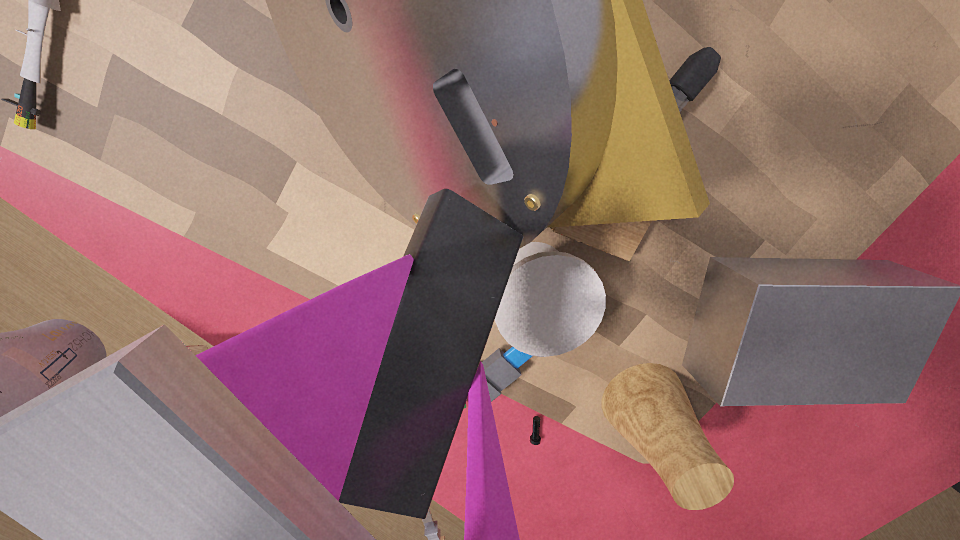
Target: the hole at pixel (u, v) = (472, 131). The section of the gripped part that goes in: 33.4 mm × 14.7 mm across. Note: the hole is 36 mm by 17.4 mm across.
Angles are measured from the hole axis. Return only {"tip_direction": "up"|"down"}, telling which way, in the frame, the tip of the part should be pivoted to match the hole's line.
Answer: {"tip_direction": "down"}
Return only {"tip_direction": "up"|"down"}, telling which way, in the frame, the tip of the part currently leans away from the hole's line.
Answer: {"tip_direction": "up"}
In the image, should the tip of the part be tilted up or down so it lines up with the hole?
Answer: down
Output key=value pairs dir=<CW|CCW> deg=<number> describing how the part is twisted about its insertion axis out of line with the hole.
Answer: dir=CCW deg=5
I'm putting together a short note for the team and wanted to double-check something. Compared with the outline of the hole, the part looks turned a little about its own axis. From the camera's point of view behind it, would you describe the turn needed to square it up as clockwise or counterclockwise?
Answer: Clockwise
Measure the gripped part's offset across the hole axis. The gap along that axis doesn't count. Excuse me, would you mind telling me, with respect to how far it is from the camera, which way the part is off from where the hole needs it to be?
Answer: Too far from the camera
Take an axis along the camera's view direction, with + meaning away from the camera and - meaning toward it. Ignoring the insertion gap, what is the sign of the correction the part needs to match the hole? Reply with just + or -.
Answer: -
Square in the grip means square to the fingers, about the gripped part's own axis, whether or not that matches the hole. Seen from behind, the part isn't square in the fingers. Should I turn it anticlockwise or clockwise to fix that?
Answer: clockwise
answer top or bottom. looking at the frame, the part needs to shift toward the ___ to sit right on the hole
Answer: top
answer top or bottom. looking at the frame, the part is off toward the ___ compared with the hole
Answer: bottom
